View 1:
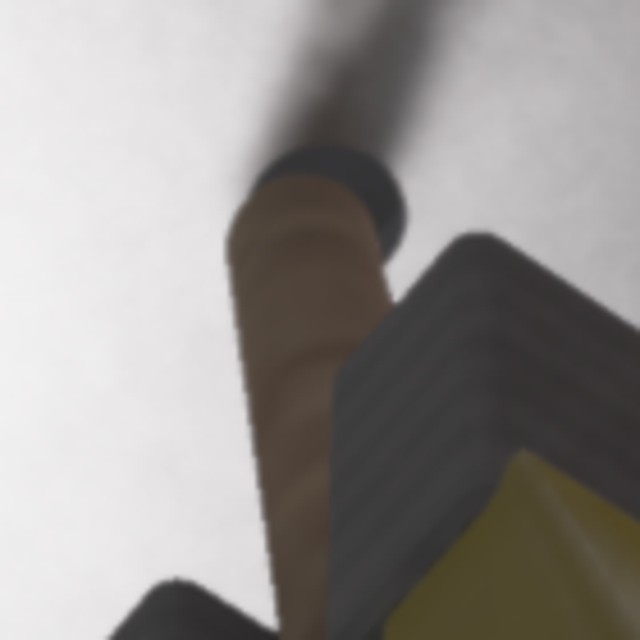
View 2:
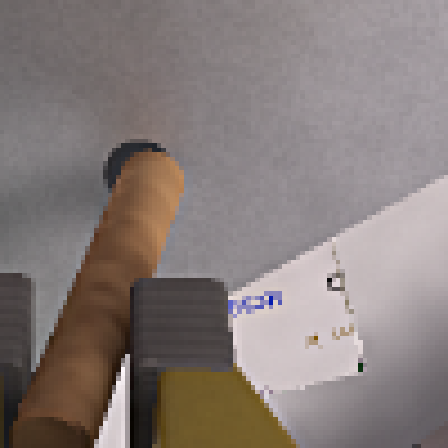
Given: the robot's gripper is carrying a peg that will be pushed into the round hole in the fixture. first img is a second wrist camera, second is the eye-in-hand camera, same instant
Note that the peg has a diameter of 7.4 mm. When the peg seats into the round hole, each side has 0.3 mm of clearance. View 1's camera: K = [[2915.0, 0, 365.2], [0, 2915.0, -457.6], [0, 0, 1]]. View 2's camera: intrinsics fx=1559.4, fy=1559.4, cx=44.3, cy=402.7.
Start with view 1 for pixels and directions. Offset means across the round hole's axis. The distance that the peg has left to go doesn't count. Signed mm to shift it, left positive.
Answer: -1.3 mm
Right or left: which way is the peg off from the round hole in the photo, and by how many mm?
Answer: Left, 1.3 mm
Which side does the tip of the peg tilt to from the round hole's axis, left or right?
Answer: Left
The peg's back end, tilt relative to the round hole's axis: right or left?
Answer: Right
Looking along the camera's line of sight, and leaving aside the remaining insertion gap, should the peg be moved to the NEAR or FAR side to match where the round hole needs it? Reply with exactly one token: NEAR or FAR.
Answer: NEAR
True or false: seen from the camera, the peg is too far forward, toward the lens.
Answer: False
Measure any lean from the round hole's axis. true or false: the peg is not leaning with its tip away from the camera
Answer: false
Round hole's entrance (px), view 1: [326, 216]
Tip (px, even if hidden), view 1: [299, 243]
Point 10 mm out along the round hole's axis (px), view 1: [323, 334]
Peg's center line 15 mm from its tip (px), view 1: [328, 382]
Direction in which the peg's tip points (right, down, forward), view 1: [-0.11, -0.16, 0.98]
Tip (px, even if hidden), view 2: [152, 179]
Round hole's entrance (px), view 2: [138, 172]
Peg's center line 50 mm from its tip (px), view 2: [58, 424]
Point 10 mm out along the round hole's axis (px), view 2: [139, 212]
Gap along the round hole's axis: 0.7 mm
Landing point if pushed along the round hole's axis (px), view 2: [152, 176]
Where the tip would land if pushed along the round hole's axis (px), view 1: [299, 235]
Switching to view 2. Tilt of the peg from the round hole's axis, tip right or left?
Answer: Right
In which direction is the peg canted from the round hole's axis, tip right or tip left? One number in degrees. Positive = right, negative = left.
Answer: 11
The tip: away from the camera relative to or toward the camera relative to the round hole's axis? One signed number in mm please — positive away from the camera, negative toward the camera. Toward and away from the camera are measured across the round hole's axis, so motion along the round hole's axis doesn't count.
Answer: 0.6
